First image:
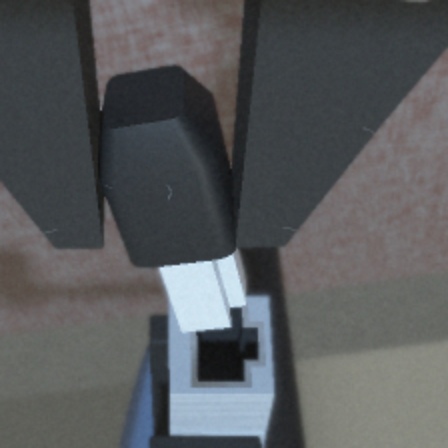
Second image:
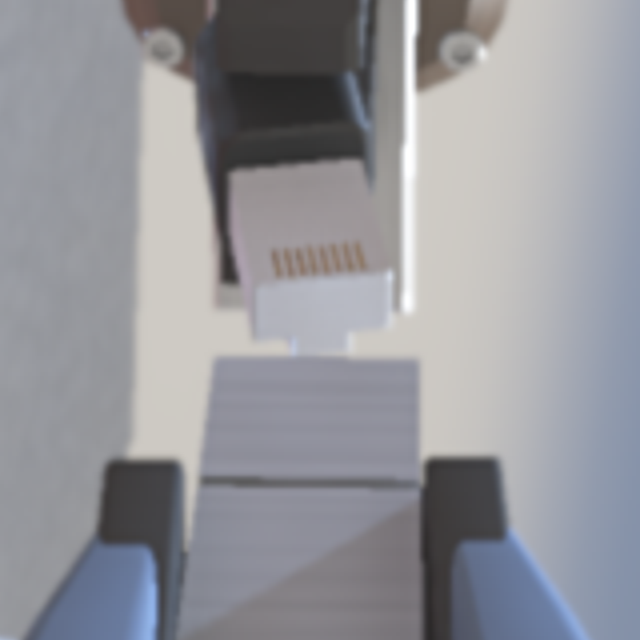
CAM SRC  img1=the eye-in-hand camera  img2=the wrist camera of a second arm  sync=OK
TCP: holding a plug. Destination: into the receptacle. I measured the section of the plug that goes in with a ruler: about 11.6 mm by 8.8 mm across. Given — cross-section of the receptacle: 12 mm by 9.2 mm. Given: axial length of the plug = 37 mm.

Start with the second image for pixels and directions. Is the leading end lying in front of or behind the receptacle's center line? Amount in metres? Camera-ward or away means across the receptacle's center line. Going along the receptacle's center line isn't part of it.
0.002 m in front
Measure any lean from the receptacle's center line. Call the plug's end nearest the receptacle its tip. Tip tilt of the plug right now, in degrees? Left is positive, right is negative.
-12°
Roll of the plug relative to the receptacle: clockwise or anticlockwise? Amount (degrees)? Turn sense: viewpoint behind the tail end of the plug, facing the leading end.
0°
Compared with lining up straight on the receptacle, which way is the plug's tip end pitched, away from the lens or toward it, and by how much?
Away from the lens, 11°
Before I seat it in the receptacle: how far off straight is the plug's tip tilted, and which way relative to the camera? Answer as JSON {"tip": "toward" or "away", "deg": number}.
{"tip": "away", "deg": 11}
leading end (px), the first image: [206, 296]
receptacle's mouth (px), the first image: [220, 343]
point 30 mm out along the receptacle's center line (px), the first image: [228, 246]
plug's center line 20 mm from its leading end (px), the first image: [175, 199]
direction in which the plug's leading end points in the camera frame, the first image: [0.28, 0.63, 0.72]
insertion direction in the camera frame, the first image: [0.09, 0.48, 0.87]
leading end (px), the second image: [322, 308]
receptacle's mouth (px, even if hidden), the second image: [316, 440]
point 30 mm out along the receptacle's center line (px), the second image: [328, 249]
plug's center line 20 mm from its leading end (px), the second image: [285, 156]
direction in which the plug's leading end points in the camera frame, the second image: [0.17, 0.55, -0.82]
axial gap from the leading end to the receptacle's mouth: 0.016 m
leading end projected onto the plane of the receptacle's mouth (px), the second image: [315, 413]
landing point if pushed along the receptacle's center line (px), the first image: [203, 343]
